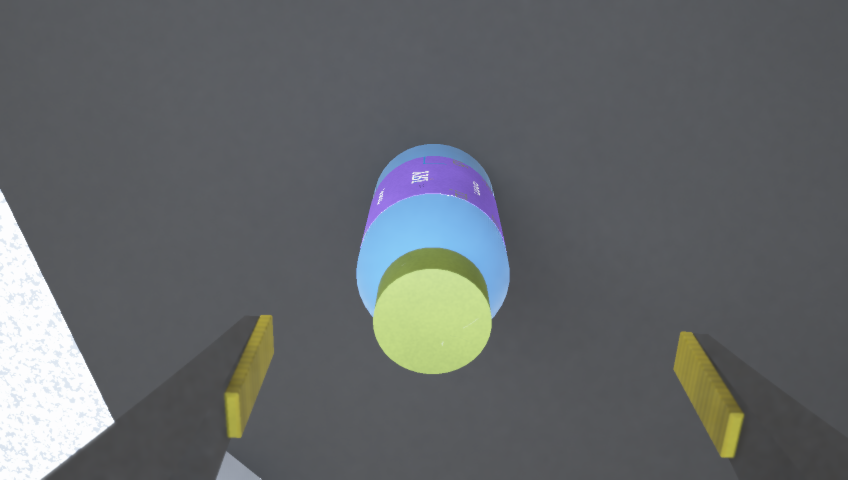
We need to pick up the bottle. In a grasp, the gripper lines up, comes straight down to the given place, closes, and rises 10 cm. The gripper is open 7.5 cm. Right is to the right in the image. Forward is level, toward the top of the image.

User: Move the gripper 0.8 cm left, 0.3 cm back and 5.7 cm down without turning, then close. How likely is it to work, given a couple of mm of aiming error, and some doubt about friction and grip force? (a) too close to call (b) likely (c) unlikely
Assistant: c

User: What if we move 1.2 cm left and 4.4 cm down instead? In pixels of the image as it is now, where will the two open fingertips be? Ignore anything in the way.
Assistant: (260, 243) and (572, 256)

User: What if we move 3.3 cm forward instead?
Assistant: (259, 165) and (700, 183)

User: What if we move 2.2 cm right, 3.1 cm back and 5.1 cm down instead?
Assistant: (402, 341) and (686, 352)

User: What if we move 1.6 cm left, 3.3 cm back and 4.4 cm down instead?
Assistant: (256, 361) and (547, 373)
